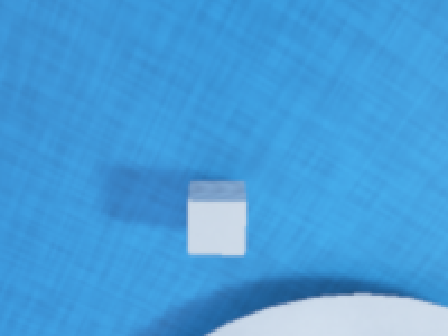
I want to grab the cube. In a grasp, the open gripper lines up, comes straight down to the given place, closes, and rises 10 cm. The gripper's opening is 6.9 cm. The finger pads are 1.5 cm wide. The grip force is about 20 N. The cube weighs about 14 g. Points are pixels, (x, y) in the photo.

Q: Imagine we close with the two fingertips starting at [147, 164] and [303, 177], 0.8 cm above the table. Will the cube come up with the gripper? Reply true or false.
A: false
